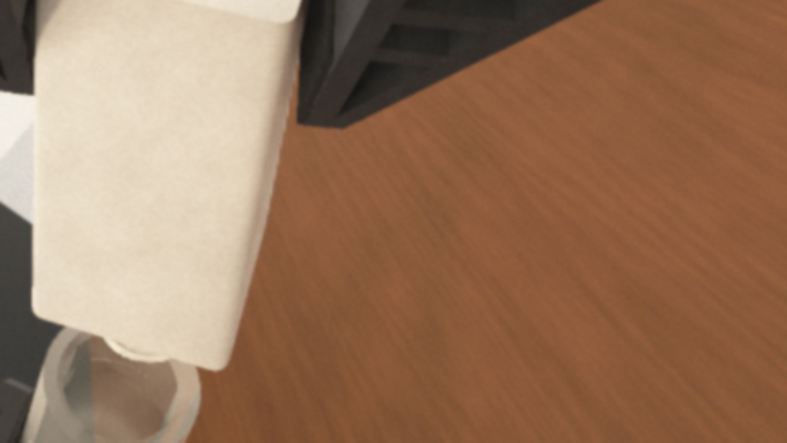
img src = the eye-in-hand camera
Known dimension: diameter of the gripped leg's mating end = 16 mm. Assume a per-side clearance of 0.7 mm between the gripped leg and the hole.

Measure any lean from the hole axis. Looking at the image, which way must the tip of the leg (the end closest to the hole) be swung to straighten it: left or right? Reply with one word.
left
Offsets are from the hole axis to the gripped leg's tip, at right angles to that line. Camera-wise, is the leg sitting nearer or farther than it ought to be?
farther
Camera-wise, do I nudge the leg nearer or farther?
nearer
